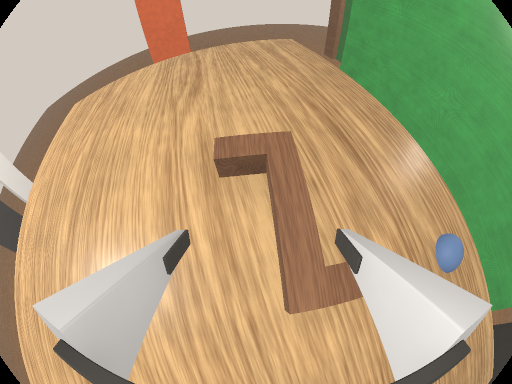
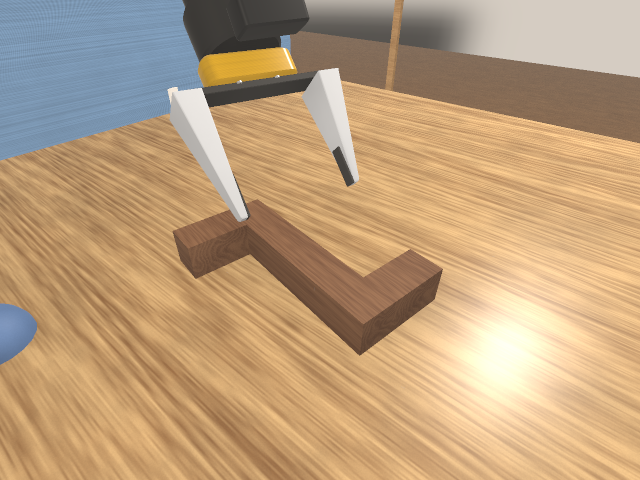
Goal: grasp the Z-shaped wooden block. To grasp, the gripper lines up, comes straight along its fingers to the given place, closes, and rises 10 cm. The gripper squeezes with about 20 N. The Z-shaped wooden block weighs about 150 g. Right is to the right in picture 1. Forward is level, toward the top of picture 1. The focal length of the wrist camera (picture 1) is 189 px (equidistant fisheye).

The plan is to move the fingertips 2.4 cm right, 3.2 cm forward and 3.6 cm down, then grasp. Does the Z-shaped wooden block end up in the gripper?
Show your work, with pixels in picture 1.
Open fingertips: [234, 214] and [340, 212]
Their height above the table: 1.3 cm
Way in: clear.
The fingers overlap it by 3.1 cm from their tips.
Width at the pads: 3.1 cm
Once gripped, the pads press on it head-on.
Weight: about 150 g
Center of mass: [290, 211]
The pads can hold that.
Answer: Yes.
